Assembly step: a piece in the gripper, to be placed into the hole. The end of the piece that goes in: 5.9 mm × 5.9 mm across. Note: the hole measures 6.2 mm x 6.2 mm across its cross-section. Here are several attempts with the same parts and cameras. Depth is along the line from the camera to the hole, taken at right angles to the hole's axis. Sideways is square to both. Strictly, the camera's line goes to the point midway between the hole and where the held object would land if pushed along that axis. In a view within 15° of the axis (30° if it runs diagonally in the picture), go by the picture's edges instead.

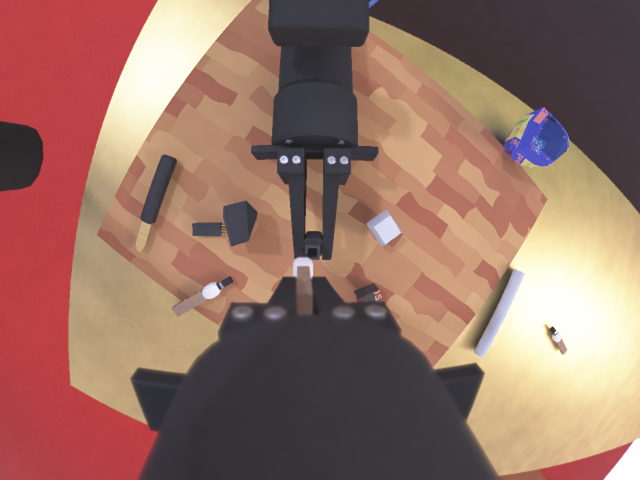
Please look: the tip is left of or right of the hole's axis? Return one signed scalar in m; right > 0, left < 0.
-0.0063

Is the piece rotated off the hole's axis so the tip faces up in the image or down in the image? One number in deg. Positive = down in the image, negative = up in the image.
-3
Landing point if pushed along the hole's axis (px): (302, 257)

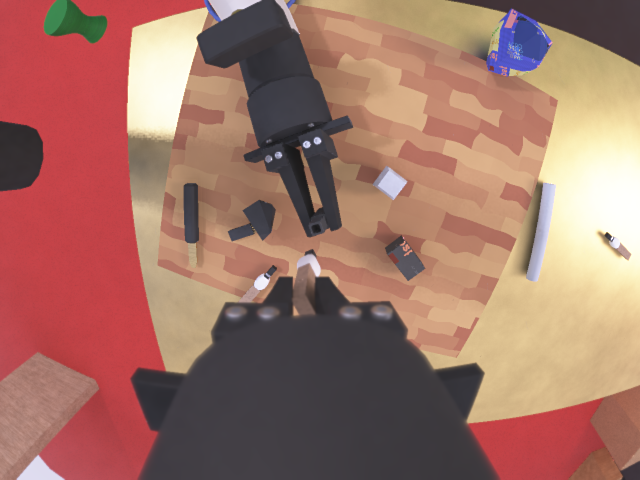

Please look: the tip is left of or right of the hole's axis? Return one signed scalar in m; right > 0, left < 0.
+0.0057

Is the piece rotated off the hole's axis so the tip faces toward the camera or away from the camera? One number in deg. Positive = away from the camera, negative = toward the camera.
+7
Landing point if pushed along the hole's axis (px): (319, 239)

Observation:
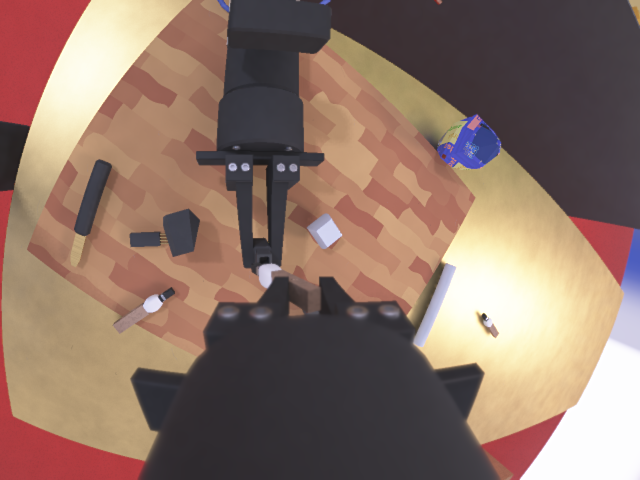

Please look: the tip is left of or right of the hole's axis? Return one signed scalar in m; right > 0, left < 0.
-0.0064
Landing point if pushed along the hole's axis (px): (255, 266)

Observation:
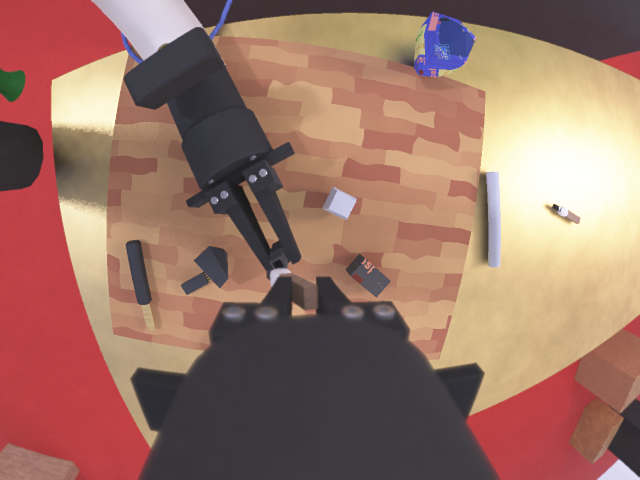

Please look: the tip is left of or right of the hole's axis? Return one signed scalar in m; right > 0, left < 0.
-0.0033

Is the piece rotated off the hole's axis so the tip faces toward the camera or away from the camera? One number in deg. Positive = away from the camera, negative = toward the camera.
+15
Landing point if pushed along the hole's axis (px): (272, 267)

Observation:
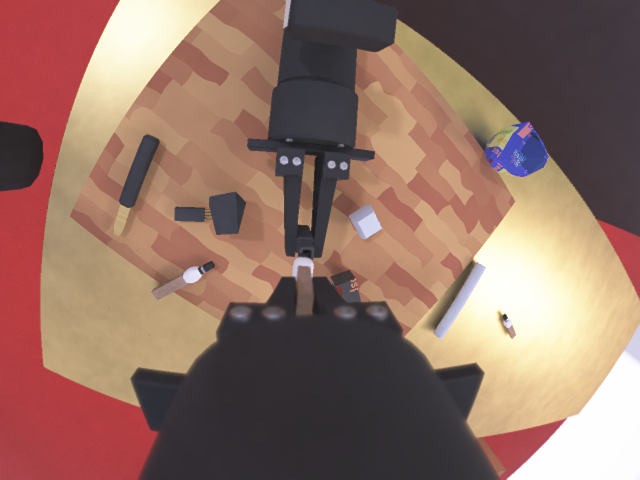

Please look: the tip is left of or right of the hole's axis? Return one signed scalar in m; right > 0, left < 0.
-0.0033

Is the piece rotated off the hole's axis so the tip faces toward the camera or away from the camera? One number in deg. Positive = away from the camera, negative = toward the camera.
+7
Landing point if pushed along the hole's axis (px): (301, 253)

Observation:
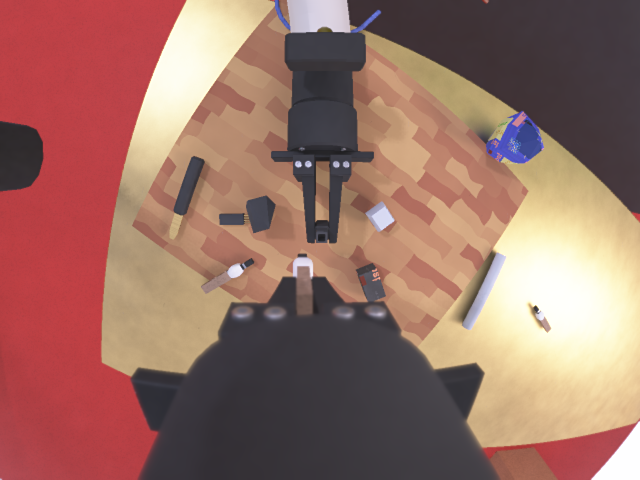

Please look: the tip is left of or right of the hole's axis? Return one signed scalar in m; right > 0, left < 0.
-0.0115

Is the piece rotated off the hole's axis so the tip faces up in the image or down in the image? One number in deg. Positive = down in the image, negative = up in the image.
0
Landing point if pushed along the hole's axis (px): (307, 237)

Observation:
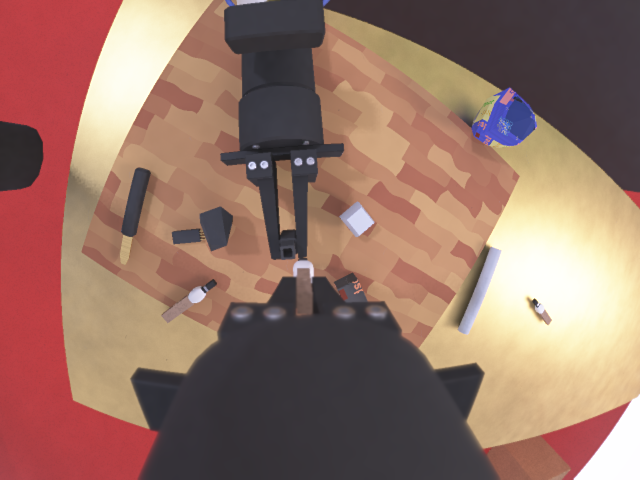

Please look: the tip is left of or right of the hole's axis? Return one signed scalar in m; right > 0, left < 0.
+0.0100

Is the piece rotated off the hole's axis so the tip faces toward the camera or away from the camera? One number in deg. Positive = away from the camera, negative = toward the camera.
+3
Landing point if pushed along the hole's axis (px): (302, 258)

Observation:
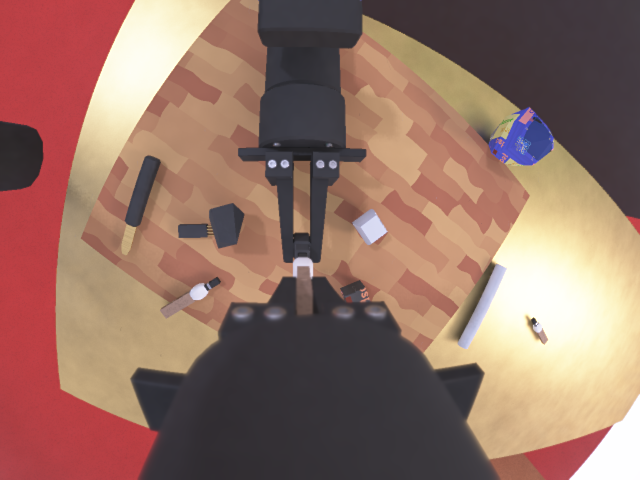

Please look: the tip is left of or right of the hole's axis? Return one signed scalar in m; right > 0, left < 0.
0.0000

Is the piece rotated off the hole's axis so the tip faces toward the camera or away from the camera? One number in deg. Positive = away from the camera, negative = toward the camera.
0
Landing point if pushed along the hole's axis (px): (302, 257)
